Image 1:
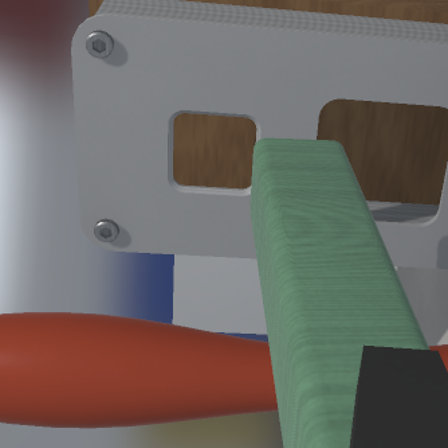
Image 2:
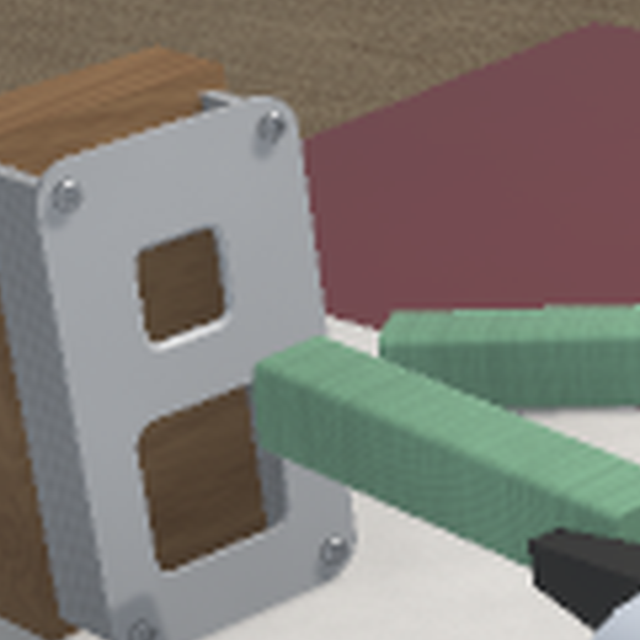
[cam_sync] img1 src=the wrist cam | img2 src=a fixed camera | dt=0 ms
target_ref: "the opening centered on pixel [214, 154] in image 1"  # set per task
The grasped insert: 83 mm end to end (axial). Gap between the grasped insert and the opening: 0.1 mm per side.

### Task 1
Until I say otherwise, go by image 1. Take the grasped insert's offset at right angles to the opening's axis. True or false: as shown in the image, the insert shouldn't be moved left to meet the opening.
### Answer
False
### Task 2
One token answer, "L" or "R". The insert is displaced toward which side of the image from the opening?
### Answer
R
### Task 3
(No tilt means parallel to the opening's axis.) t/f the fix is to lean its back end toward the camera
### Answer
false
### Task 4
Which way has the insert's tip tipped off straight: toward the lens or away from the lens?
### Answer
Away from the lens, by 4°.
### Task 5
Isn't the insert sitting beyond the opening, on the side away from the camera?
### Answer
No
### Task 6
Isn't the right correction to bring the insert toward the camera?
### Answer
No
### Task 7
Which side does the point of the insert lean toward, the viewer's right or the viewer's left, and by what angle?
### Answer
The viewer's left, 5°
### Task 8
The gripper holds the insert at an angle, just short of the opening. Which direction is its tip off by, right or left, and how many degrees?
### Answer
Left, 5 degrees
